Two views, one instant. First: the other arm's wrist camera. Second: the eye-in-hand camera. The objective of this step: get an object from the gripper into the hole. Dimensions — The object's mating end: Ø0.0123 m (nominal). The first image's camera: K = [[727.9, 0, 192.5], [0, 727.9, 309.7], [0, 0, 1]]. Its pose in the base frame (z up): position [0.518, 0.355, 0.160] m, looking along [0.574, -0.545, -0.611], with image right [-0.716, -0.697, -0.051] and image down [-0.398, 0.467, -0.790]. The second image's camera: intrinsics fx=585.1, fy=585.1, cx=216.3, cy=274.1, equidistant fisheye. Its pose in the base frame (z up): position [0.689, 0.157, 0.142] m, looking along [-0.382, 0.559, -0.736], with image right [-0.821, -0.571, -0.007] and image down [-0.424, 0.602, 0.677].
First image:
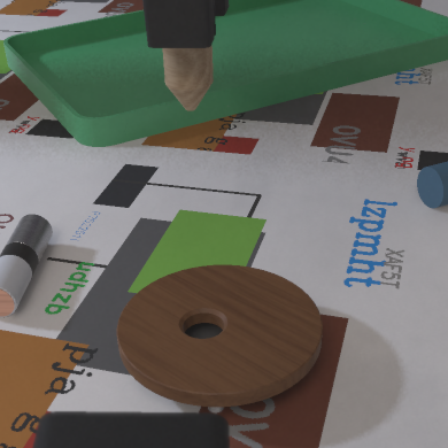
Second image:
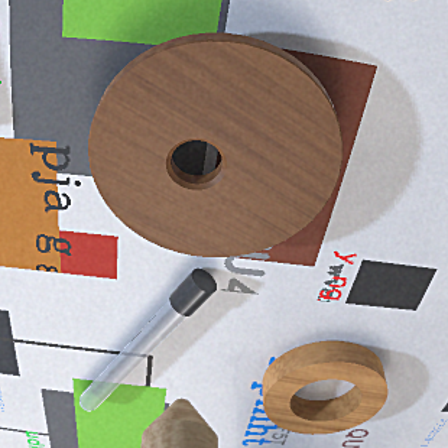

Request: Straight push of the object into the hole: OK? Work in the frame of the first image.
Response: No. Move the object 1.0 mm to the far side. Then push it straight in.
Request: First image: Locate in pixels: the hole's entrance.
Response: (203, 323)
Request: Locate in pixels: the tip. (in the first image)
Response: (190, 109)
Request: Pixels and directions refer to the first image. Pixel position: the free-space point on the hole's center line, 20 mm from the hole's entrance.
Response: (200, 272)
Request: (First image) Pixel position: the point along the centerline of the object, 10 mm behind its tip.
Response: (188, 71)
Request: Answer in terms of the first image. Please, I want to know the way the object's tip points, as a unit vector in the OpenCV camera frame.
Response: [0.05, 0.79, 0.61]
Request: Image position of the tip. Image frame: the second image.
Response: (182, 402)
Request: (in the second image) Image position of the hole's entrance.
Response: (196, 164)
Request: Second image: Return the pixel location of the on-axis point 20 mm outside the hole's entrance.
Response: (193, 210)
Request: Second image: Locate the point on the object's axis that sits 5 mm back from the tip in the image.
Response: (180, 427)
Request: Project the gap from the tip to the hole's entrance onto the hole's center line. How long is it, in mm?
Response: 72.4 mm
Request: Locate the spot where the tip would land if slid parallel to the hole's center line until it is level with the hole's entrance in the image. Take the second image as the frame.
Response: (196, 168)
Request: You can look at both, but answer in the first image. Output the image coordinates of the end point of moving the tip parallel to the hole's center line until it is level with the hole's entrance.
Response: (202, 324)
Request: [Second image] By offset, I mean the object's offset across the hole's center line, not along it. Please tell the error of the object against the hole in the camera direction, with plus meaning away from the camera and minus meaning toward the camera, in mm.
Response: +1.0 mm
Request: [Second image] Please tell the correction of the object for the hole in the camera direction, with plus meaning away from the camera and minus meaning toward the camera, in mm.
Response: -1.0 mm
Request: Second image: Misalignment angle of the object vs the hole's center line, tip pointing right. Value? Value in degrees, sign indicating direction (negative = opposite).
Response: 0
